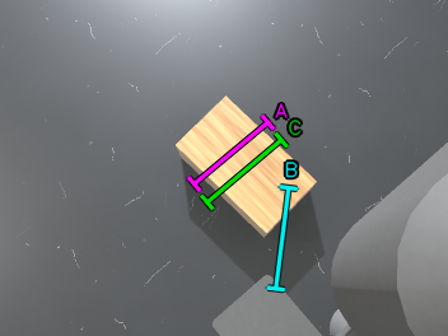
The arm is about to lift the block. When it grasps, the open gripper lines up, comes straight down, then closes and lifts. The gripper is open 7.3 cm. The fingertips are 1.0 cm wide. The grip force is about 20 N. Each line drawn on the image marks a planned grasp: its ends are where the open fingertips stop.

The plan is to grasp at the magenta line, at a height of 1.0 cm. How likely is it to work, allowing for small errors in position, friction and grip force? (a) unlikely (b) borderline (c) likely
c
